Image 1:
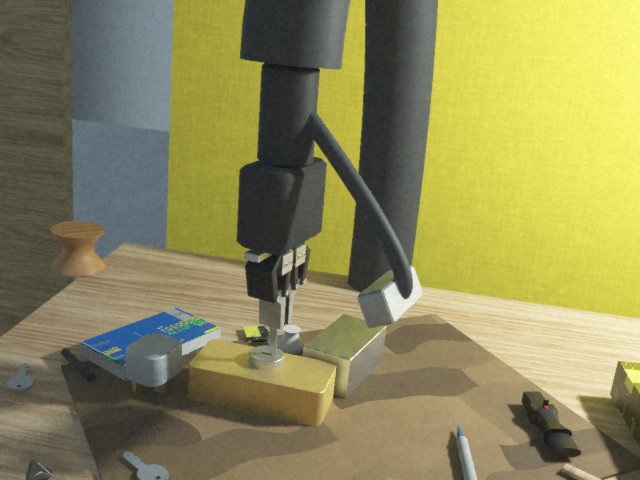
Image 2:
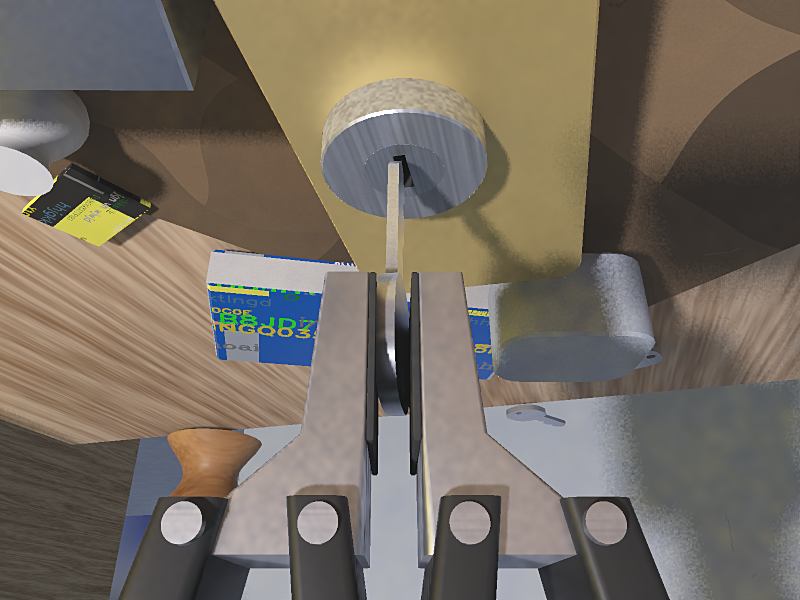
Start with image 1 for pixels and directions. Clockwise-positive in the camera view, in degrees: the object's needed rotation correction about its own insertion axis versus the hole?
-5°

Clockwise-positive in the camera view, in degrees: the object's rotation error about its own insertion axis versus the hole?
5°

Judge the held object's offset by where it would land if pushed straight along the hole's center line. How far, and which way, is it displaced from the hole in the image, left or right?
3.7 mm right

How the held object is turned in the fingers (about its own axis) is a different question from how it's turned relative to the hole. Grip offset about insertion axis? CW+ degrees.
-7°

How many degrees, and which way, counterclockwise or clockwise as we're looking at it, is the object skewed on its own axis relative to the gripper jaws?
7 degrees counterclockwise
